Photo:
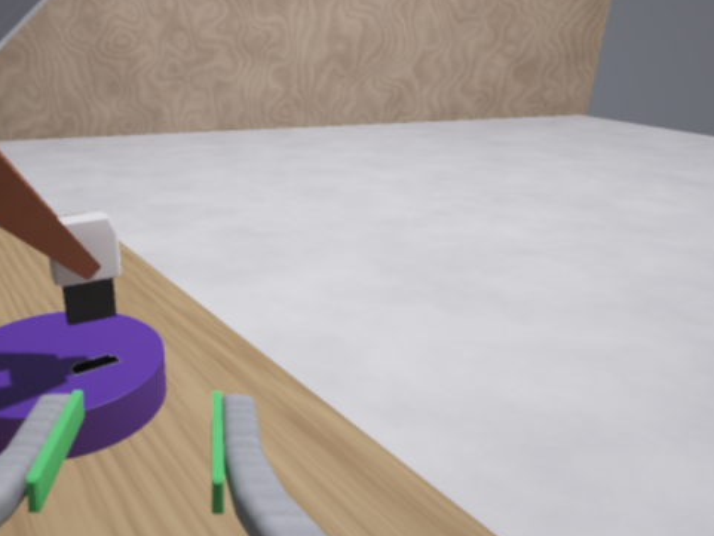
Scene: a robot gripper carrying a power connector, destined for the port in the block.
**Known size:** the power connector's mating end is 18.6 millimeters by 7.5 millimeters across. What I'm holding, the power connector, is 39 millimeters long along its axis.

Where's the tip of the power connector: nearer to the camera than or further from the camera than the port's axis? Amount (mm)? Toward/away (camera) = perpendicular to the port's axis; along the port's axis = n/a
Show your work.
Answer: Lower end at (90, 317), port at (94, 363)
Gap along the axis ≈ 21.8 mm
Pushed straight in, it lands at (96, 366)
Its miss has a component of 3.4 px nearer to the camera
Scale that way ≈ 1.23 px/mm
Offset = 3.4 / 1.23 = 2.8 mm
Answer: Nearer, 2.8 mm

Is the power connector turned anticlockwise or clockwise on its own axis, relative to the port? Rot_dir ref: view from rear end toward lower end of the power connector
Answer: Clockwise
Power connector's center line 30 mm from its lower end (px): (82, 243)
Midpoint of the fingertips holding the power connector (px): (88, 264)
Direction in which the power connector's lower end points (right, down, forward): [0.03, 0.93, 0.38]
